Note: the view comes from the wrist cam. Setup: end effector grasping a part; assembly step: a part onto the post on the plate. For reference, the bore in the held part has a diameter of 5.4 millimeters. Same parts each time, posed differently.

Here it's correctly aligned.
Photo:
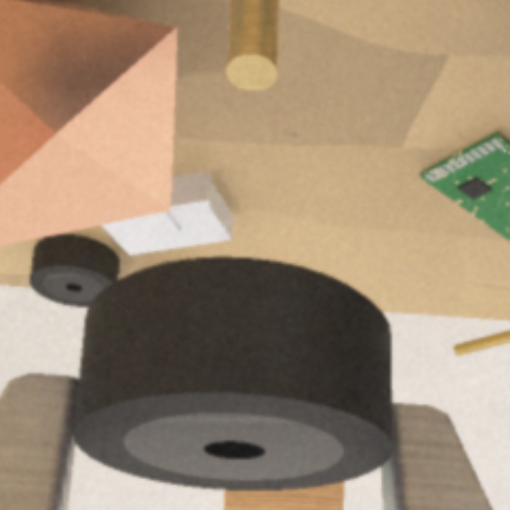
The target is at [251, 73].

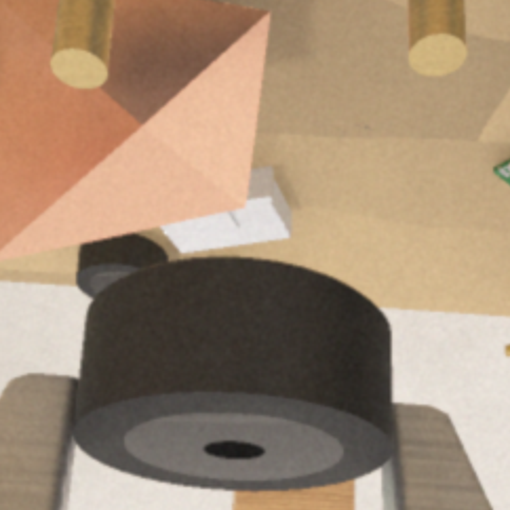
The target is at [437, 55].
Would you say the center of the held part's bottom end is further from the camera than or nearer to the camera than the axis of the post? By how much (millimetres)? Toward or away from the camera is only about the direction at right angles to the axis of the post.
7.5 mm further
